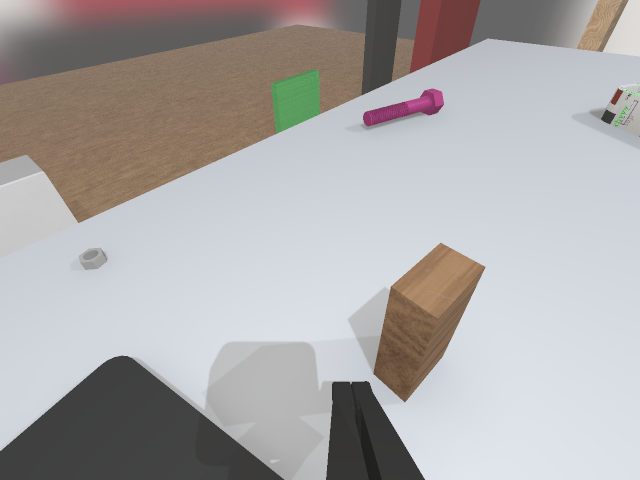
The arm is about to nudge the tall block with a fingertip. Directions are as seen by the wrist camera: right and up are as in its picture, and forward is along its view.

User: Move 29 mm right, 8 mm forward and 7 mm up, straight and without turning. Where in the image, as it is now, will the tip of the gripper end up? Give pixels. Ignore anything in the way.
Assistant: (420, 371)

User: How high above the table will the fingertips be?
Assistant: 19 mm

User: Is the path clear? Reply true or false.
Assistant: false
